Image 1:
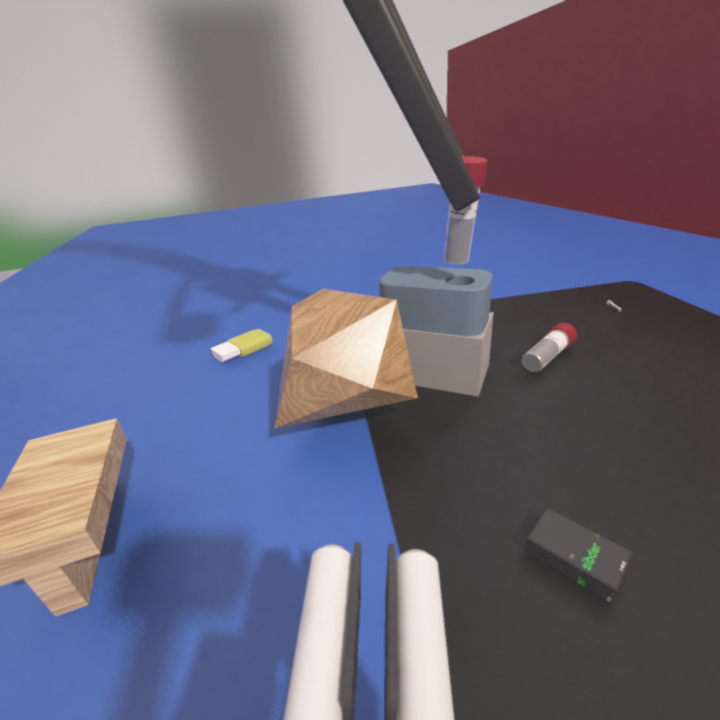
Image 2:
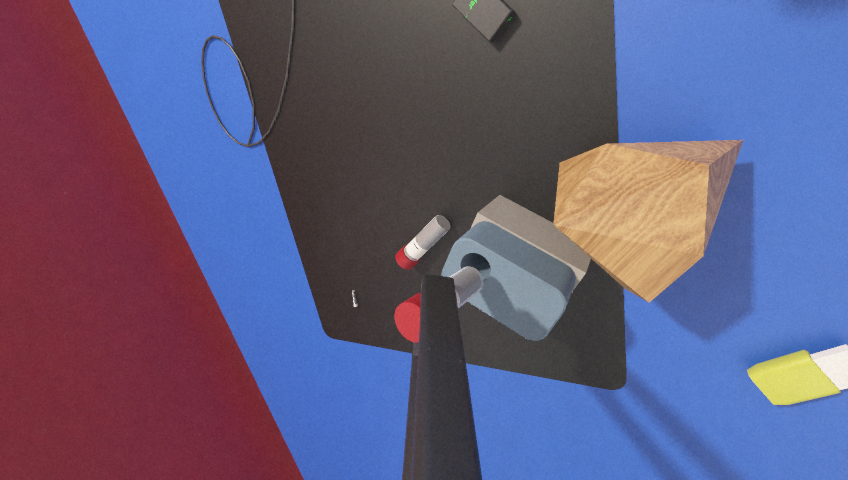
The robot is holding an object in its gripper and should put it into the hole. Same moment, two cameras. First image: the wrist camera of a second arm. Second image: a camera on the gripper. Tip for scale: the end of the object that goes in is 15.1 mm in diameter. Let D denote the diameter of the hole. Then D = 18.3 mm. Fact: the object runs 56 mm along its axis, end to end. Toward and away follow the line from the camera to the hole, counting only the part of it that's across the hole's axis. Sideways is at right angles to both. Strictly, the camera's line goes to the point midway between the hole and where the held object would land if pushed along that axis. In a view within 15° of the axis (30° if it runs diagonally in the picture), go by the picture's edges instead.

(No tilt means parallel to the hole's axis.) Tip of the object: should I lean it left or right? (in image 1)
Right.
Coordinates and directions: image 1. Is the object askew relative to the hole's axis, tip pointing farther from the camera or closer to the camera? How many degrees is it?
6° farther
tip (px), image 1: [455, 261]
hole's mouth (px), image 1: [459, 280]
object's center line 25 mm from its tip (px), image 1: [461, 219]
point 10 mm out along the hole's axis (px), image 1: [460, 264]
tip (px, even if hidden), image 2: [471, 279]
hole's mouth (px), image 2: [475, 267]
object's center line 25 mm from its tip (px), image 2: [448, 296]
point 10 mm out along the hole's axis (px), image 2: [468, 275]
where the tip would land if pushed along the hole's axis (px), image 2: [479, 269]
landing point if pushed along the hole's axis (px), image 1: [455, 280]
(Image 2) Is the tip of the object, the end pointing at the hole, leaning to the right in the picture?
Yes
